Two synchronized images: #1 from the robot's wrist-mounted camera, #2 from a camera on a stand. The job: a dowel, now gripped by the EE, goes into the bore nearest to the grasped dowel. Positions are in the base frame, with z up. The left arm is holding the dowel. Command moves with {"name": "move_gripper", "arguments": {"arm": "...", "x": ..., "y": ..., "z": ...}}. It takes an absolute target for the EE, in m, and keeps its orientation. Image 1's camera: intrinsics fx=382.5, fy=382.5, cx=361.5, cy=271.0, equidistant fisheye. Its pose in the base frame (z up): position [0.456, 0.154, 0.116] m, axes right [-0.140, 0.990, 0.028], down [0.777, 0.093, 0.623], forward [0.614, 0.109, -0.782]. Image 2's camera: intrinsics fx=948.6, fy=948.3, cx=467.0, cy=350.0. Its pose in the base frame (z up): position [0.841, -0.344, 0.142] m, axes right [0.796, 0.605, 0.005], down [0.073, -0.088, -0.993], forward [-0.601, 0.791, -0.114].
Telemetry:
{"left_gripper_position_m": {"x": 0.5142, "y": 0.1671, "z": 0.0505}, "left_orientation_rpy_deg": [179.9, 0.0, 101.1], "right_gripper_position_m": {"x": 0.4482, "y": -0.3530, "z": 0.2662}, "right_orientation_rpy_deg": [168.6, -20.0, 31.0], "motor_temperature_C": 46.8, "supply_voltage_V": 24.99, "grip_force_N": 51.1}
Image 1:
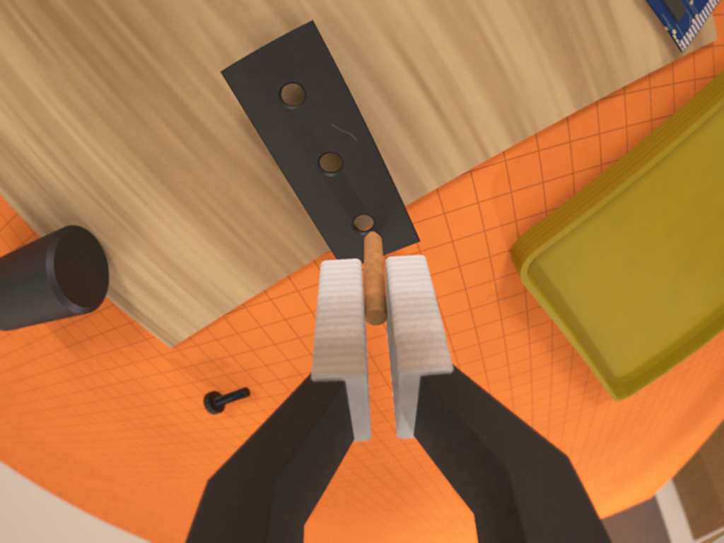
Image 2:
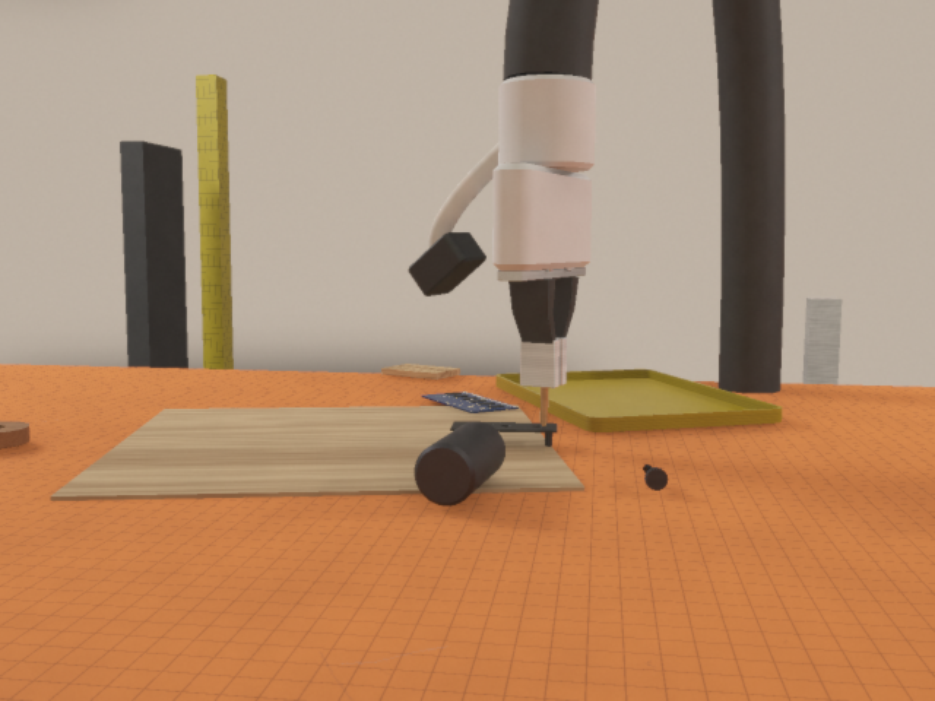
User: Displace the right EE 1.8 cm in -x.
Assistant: {"name": "move_gripper", "arguments": {"arm": "right", "x": 0.4302, "y": -0.3530, "z": 0.2662}}
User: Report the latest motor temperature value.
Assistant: 46.8 C
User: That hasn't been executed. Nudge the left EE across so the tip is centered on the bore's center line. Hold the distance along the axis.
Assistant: {"name": "move_gripper", "arguments": {"arm": "left", "x": 0.5113, "y": 0.1641, "z": 0.0505}}
